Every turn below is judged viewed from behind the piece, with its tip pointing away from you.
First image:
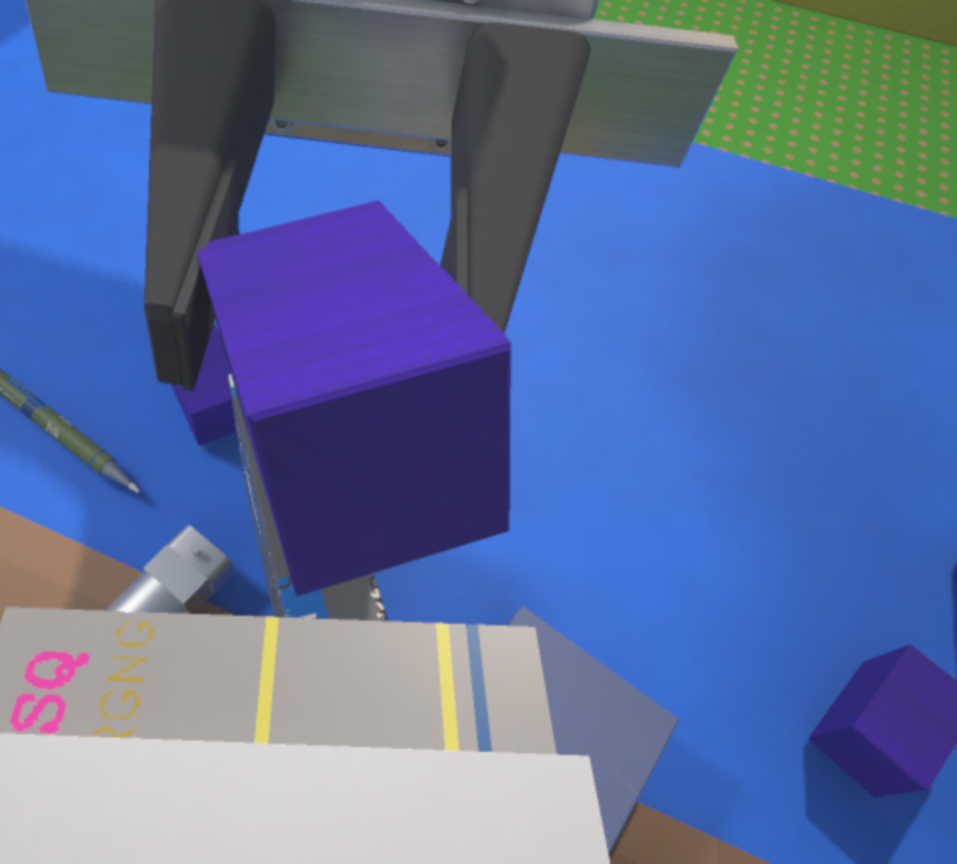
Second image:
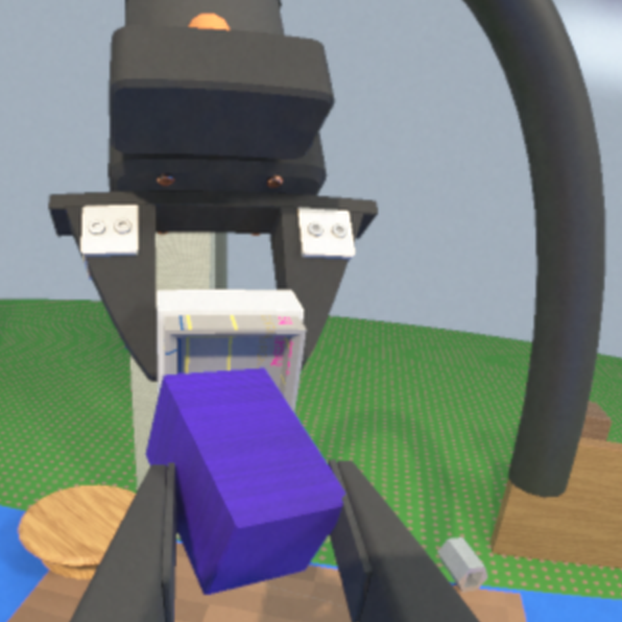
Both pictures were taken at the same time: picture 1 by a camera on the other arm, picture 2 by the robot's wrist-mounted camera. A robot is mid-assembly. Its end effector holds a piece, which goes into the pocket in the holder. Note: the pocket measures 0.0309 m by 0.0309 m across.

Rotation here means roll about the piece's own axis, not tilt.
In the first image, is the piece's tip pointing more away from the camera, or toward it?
Toward

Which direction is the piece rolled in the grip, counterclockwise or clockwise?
Clockwise
